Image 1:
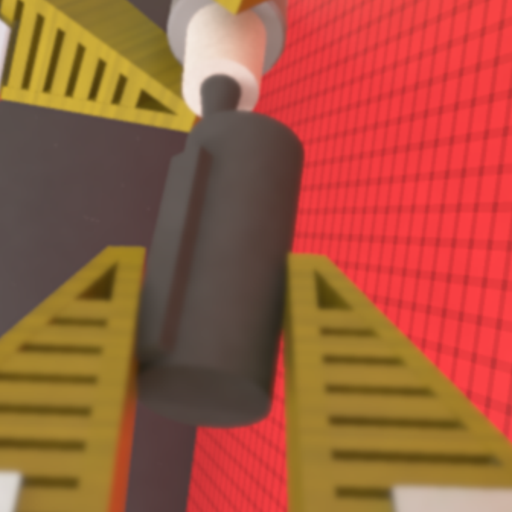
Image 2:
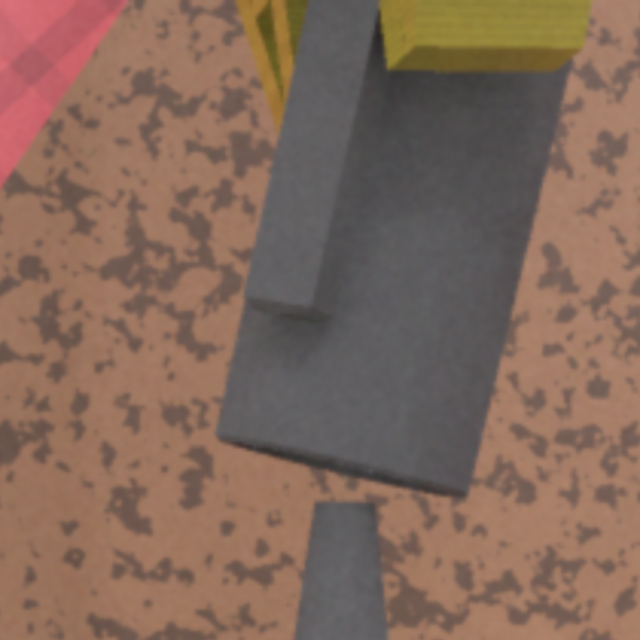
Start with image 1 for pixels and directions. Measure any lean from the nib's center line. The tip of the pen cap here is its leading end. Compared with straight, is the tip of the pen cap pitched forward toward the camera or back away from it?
The tip is pitched forward toward the camera.
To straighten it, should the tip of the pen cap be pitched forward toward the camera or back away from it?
The tip should be pitched back away from the camera.
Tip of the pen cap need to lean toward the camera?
No
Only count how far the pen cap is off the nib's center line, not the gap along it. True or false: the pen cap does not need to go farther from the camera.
True
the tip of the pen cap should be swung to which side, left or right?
left
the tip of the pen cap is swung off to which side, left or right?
right
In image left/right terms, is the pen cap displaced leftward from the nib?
No
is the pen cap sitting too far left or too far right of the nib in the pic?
too far right
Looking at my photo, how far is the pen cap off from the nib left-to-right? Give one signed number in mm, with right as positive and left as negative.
+4.3 mm
